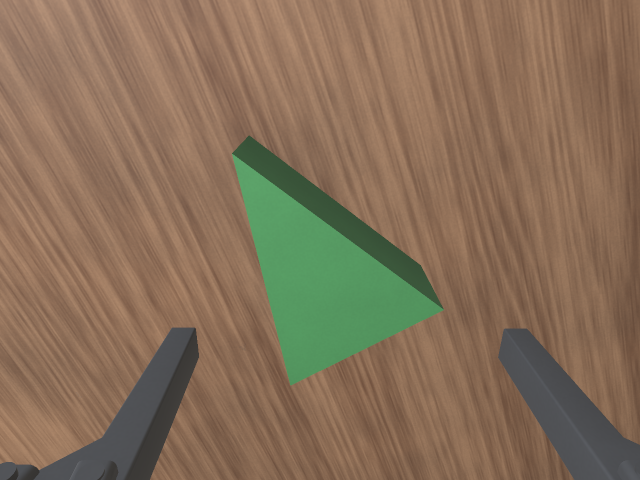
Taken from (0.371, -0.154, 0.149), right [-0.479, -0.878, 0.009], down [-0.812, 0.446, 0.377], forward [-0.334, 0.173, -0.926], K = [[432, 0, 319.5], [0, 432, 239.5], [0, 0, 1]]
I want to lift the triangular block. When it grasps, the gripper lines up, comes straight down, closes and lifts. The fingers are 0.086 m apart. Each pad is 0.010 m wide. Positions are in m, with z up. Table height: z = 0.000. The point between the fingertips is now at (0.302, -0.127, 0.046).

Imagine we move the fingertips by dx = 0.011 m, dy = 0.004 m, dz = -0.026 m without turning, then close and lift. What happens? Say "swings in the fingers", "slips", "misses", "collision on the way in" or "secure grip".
secure grip

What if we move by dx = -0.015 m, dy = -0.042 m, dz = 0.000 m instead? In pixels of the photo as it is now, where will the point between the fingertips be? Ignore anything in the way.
(506, 321)

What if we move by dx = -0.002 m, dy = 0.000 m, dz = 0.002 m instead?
(354, 353)

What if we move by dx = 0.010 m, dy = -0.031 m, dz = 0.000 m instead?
(439, 268)

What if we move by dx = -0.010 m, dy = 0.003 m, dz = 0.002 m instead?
(355, 376)

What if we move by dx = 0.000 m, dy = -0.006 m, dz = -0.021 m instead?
(362, 297)

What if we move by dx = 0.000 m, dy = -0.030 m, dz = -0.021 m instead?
(428, 265)
